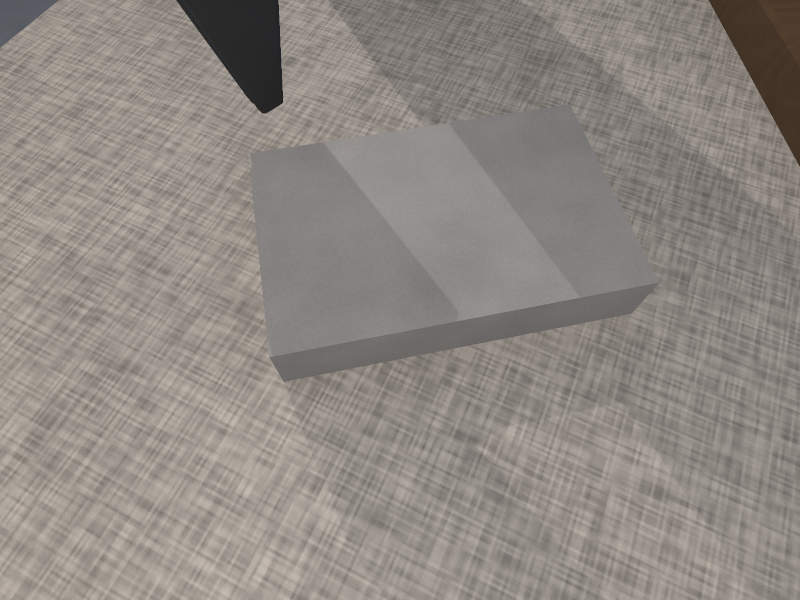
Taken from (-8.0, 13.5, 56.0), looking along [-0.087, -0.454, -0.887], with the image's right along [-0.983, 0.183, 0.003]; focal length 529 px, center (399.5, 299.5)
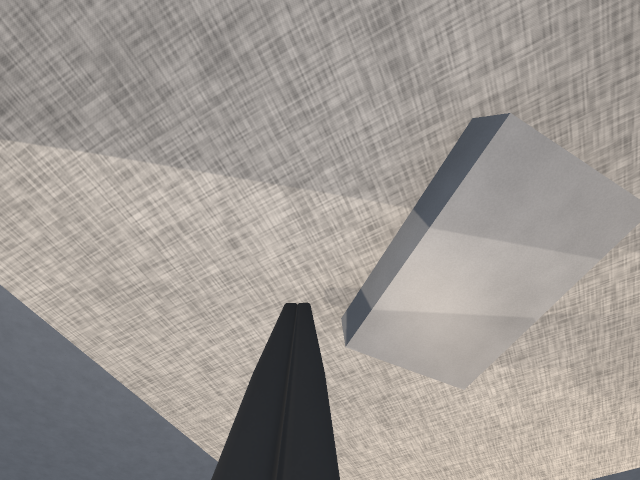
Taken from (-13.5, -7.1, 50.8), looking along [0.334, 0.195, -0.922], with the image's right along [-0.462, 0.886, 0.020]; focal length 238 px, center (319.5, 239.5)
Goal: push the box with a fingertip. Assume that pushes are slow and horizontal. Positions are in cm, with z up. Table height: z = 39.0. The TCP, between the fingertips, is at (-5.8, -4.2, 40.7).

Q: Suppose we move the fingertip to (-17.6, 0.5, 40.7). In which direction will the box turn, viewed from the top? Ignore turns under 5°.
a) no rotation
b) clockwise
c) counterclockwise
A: b

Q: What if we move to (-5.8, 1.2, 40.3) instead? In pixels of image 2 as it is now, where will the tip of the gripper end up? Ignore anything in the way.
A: (382, 338)
